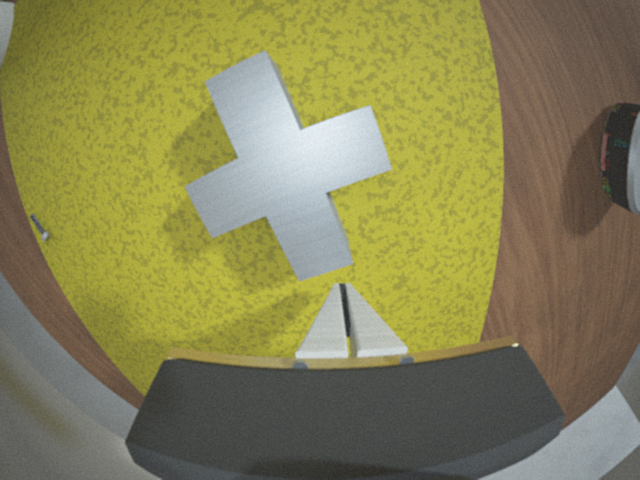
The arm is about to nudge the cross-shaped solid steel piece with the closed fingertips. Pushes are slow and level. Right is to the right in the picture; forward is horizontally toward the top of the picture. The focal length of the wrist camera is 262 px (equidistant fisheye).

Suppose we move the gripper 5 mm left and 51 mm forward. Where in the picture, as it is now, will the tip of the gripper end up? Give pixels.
[333, 190]

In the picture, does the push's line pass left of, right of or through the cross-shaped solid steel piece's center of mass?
Right of it

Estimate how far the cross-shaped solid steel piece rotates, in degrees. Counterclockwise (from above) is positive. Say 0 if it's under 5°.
16
